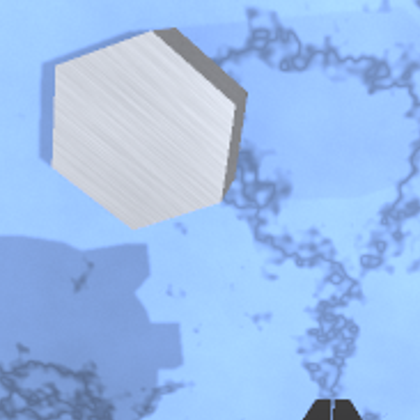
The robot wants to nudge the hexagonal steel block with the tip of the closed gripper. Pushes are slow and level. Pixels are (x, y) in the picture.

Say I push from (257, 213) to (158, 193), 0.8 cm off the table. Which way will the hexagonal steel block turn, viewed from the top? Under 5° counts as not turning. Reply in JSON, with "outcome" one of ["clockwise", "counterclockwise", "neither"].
{"outcome": "clockwise"}
